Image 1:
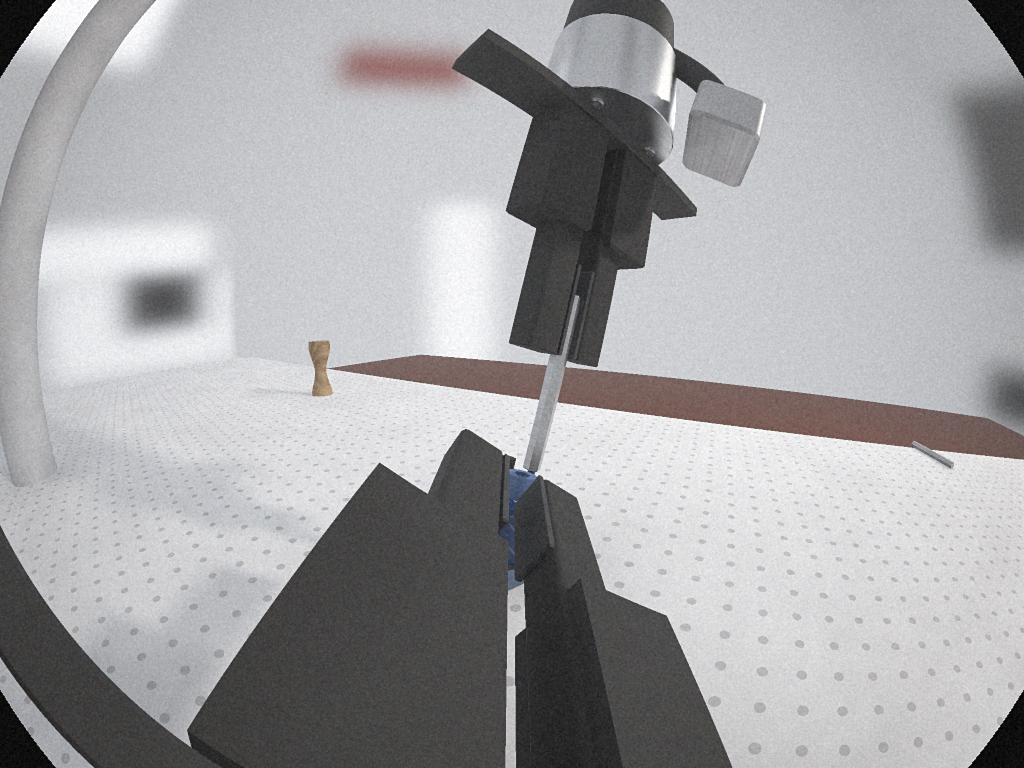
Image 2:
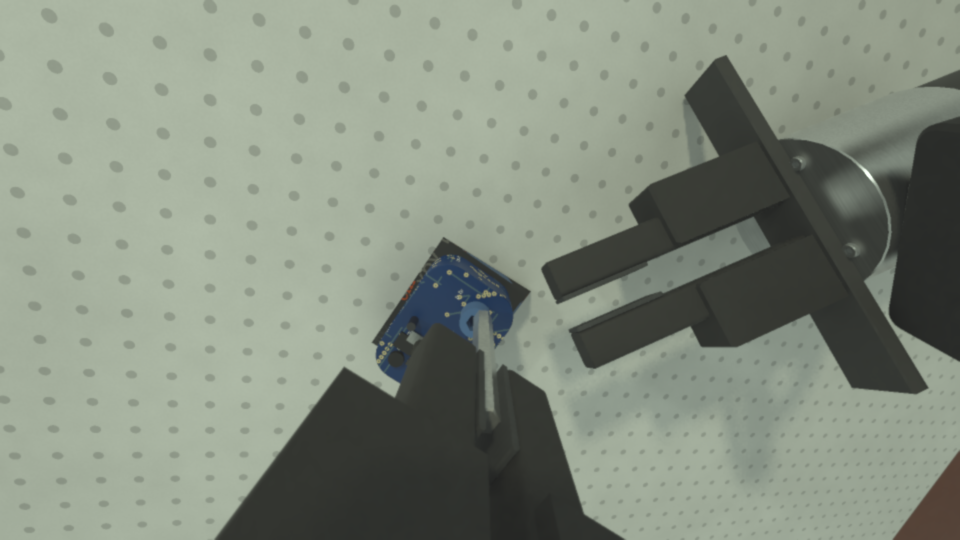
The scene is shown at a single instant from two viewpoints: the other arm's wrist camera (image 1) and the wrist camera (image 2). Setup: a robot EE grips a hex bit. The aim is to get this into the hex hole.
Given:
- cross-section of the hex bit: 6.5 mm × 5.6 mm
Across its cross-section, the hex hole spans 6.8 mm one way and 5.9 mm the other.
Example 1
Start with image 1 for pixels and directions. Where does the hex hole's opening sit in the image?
(522, 474)
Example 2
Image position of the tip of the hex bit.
(531, 469)
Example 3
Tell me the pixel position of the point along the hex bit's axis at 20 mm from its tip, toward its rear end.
(544, 415)
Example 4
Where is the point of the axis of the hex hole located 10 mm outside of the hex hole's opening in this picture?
(528, 448)
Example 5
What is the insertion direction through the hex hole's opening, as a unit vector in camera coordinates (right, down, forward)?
[-0.23, 0.97, 0.02]
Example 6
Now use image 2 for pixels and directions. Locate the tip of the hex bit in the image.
(482, 317)
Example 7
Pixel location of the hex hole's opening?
(475, 323)
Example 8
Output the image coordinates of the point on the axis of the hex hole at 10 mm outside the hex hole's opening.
(474, 333)
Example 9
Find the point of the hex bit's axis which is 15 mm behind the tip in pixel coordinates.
(483, 333)
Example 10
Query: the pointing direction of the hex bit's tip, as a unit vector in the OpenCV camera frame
[0.00, -0.21, 0.98]
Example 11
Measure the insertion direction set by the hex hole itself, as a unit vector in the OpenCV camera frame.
[0.00, -0.21, 0.98]
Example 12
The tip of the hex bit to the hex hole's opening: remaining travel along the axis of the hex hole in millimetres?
3.4 mm
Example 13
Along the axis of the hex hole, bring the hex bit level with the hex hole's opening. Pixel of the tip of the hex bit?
(482, 314)
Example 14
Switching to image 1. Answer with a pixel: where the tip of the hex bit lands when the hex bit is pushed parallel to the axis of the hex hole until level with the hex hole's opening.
(529, 478)
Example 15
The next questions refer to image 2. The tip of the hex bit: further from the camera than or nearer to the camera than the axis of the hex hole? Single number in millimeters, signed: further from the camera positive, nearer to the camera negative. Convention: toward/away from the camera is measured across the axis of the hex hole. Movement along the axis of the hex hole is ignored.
-3.5
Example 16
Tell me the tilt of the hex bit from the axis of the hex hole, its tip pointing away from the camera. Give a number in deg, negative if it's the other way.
0
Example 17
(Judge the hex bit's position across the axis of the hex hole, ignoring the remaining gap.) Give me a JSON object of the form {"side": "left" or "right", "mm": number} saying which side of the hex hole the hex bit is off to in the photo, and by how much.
{"side": "right", "mm": 2.7}
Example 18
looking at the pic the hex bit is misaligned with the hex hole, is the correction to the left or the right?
to the left
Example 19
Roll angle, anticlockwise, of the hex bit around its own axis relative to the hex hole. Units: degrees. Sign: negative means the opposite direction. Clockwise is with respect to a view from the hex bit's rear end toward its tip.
0
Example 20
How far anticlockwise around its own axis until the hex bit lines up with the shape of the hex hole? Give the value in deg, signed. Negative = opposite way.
0
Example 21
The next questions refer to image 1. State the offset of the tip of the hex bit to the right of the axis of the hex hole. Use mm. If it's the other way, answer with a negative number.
2.8
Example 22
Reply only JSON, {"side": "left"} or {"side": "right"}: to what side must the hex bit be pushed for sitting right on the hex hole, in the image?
{"side": "left"}
